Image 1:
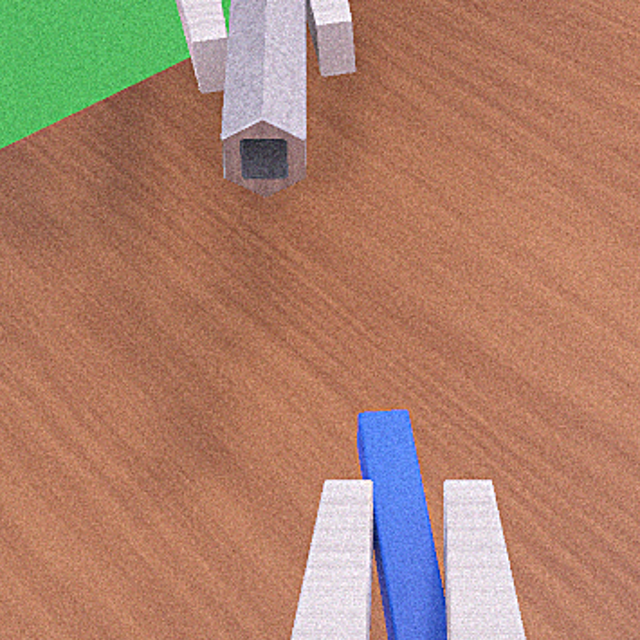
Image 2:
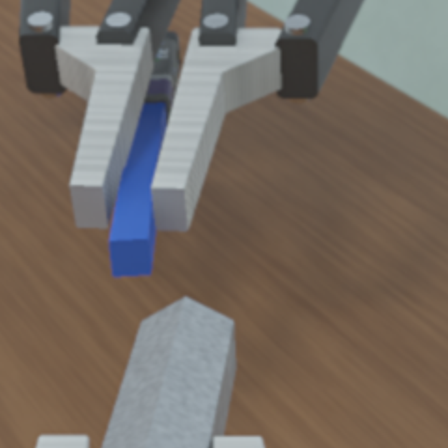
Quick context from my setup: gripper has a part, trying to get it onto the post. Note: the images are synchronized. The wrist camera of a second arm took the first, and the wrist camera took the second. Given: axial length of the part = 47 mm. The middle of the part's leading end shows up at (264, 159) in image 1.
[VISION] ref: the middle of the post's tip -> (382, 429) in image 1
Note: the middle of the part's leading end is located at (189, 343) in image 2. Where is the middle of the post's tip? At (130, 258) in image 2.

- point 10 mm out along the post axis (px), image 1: (372, 375)
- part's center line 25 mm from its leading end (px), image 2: (164, 442)
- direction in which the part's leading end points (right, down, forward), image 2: [0.13, -0.51, 0.85]
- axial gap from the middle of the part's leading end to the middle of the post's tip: 47.9 mm
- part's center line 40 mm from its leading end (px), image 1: (269, 17)
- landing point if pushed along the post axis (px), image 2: (196, 205)
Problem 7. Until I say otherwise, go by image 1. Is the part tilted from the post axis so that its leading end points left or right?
left
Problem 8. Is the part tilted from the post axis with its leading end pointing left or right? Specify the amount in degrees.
left, 5.1°
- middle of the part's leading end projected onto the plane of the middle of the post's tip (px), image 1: (292, 387)
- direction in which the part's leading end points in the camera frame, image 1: [0.05, 0.73, -0.68]
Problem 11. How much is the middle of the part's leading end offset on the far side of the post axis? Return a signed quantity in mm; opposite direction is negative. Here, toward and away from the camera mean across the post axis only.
-9.4
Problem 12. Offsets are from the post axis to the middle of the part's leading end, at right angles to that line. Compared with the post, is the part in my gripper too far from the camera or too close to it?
It's too close to the camera.
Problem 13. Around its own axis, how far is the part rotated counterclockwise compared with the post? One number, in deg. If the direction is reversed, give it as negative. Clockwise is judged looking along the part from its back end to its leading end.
-0.5
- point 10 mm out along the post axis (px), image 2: (126, 284)
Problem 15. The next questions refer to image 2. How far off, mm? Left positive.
-9.7 mm
